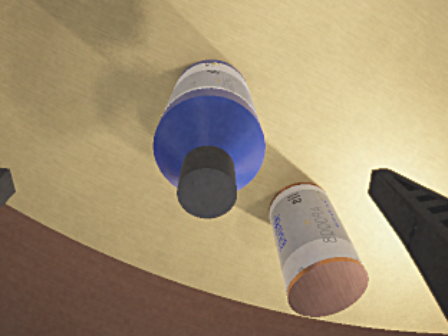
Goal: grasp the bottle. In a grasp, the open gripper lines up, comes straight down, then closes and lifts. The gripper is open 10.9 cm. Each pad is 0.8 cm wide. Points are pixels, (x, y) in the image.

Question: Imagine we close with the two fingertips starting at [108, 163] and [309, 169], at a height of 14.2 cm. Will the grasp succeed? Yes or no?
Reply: Yes
